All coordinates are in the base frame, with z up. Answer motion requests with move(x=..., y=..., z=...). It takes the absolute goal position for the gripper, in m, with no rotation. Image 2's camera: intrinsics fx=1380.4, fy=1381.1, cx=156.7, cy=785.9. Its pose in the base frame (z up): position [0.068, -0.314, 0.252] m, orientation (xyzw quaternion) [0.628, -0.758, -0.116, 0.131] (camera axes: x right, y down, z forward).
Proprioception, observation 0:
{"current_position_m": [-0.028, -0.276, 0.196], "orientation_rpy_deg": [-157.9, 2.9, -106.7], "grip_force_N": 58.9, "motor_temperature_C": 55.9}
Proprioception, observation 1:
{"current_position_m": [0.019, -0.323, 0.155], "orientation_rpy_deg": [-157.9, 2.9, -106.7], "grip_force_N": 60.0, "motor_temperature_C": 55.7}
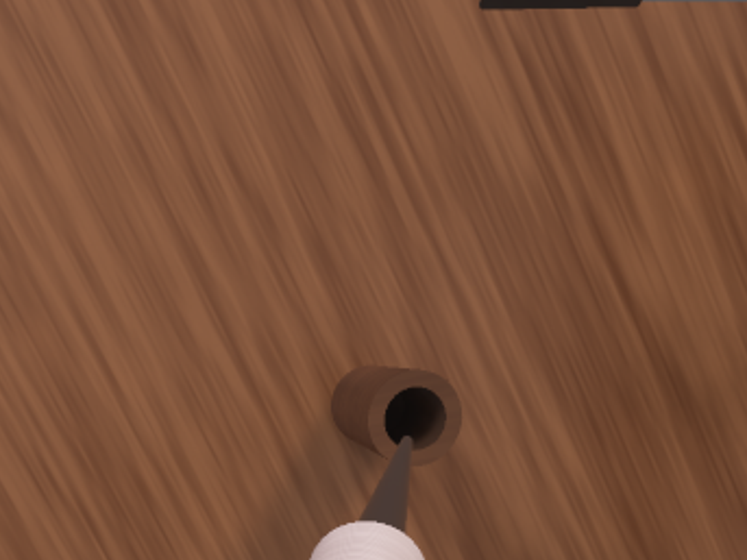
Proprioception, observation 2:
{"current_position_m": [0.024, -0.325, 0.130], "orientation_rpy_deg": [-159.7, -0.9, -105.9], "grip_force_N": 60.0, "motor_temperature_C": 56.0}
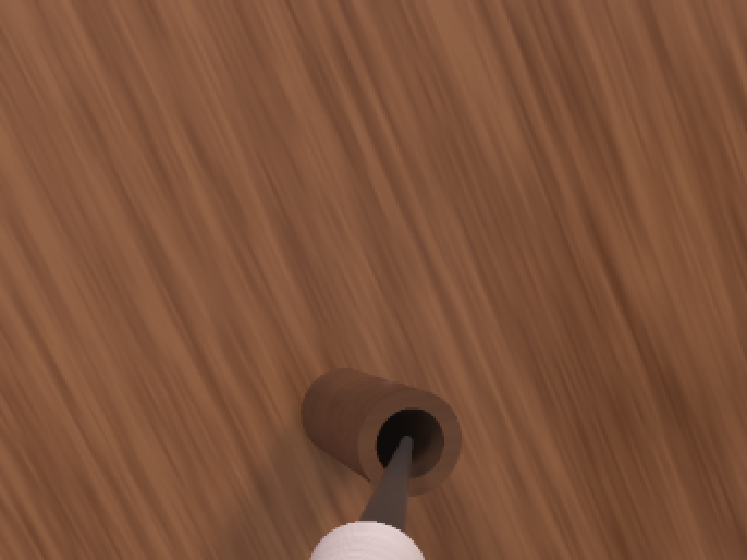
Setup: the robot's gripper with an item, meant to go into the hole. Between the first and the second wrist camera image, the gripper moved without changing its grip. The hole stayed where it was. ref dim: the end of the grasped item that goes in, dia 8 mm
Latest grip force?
60.0 N

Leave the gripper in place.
move(x=0.024, y=-0.325, z=0.130)

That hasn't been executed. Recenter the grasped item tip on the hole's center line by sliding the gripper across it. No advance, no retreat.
move(x=0.024, y=-0.325, z=0.130)
